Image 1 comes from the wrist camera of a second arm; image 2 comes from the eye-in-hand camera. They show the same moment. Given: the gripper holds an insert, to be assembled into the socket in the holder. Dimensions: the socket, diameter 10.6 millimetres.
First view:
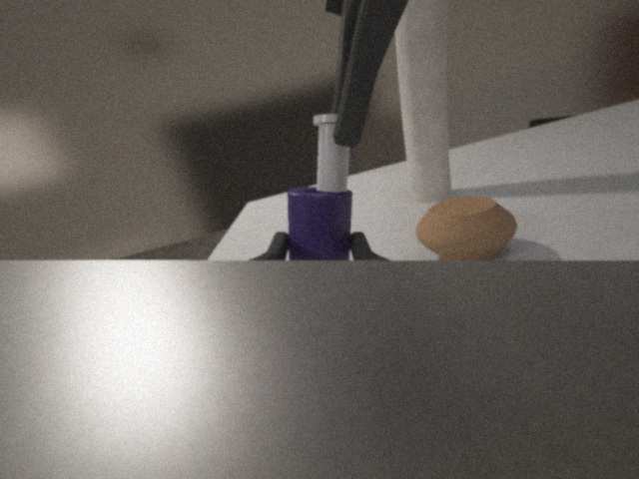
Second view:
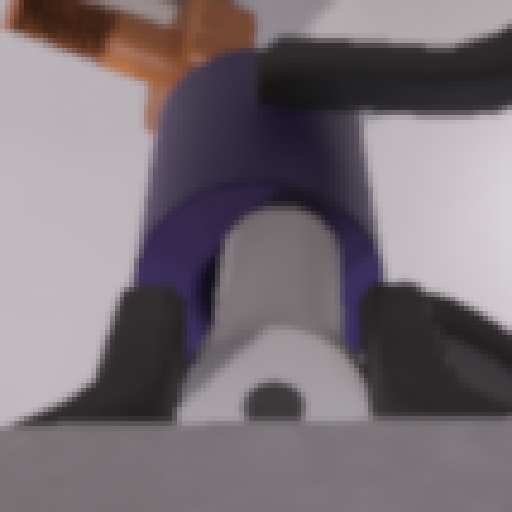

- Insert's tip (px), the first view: [331, 190]
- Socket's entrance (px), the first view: [320, 190]
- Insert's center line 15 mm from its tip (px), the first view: [334, 142]
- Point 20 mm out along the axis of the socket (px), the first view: [320, 126]
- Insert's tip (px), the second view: [281, 259]
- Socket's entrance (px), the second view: [259, 295]
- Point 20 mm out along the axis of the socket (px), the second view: [259, 437]
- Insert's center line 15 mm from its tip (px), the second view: [276, 354]
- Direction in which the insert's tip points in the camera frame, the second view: [0.02, -0.51, 0.86]
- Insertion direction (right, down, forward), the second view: [-0.02, -0.53, 0.85]
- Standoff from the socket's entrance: 0.4 mm
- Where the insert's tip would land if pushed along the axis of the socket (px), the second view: [281, 257]
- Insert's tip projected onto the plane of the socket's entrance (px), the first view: [331, 191]

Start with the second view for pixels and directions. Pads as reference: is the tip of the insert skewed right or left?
Right

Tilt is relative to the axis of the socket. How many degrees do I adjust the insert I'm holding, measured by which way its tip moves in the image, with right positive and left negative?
-2.0°

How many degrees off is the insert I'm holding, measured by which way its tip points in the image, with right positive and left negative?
2.0°

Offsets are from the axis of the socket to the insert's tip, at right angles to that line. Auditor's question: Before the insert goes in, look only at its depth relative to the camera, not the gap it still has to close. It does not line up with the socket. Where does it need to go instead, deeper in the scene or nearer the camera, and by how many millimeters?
Deeper in the scene, 3.8 mm

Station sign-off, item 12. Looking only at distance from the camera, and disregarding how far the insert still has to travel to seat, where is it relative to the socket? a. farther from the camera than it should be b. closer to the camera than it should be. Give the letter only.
b

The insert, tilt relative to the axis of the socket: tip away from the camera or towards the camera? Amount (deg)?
1.7 degrees away

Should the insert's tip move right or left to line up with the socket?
Left

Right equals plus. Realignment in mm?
-1.9 mm

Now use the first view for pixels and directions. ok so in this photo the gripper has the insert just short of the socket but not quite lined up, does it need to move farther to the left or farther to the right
farther to the left

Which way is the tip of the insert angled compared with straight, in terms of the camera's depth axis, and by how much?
Toward the camera, 2.2°

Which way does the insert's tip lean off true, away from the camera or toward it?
Toward
